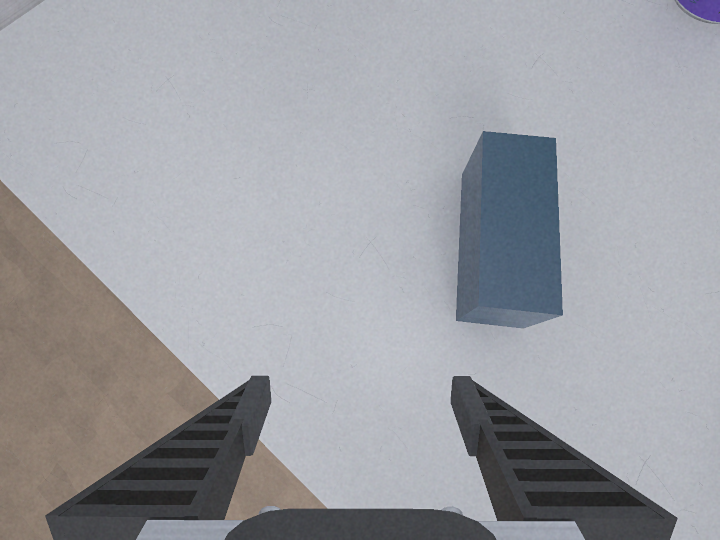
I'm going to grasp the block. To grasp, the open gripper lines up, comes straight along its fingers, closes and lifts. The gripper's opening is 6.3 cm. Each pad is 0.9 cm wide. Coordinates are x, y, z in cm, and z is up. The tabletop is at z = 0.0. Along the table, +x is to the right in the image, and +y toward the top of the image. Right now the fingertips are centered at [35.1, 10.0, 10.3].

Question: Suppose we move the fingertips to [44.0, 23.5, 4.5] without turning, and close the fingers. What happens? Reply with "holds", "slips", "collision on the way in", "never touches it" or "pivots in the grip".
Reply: holds
